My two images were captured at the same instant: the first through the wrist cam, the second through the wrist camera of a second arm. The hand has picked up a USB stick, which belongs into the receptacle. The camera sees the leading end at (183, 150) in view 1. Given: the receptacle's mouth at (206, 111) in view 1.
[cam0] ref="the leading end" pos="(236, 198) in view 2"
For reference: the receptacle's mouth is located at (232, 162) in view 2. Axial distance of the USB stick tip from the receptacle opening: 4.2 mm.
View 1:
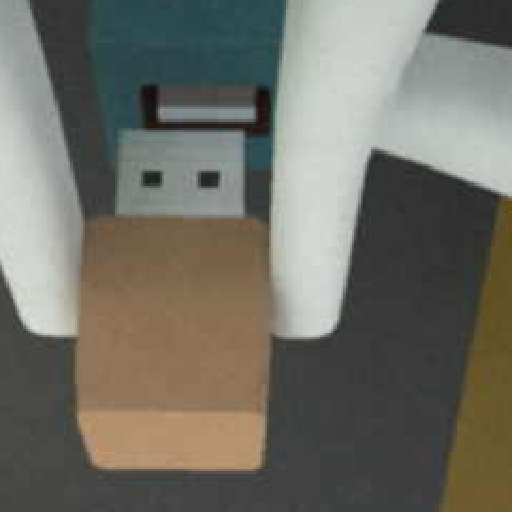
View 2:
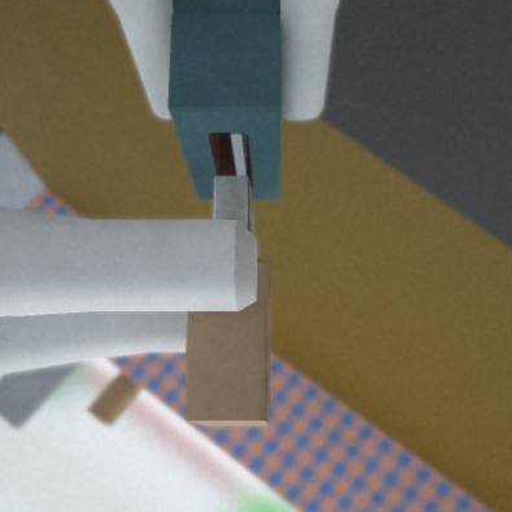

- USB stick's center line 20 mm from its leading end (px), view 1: (177, 330)
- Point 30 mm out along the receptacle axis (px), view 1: (198, 384)
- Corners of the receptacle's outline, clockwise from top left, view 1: (138, 85), (271, 86), (269, 136), (144, 135)
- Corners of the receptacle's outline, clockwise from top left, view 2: (207, 132), (248, 132), (253, 187), (219, 187)
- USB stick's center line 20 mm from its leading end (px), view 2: (233, 338)
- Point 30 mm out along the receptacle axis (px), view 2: (228, 378)
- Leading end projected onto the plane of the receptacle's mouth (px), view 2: (236, 171)
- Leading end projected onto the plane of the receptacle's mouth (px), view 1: (185, 115)
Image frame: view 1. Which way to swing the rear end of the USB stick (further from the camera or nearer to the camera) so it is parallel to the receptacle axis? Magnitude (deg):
0°
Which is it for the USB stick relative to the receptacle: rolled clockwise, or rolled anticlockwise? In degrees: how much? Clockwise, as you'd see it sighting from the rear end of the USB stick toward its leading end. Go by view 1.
0°
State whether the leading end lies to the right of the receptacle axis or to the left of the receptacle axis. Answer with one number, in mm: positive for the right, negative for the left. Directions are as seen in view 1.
-2
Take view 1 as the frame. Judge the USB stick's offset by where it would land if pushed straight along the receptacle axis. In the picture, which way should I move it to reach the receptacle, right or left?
right
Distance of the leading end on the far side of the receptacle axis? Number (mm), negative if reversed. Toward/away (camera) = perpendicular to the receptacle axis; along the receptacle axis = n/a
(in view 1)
1
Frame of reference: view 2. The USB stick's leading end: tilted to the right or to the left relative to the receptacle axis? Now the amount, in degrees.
0°
